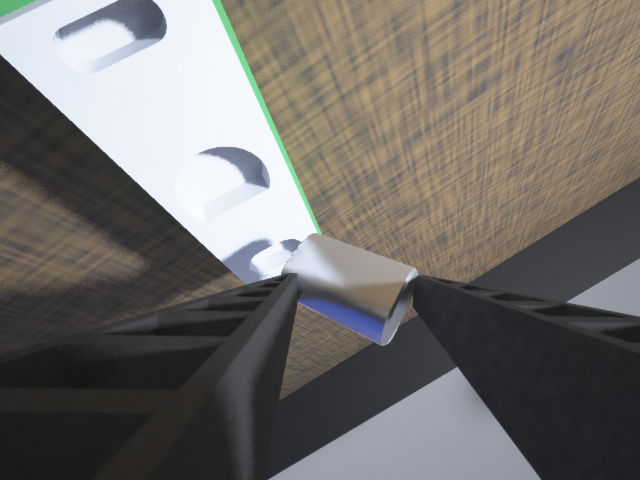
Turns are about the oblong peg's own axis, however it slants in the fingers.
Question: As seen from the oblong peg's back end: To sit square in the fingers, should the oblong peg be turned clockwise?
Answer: yes
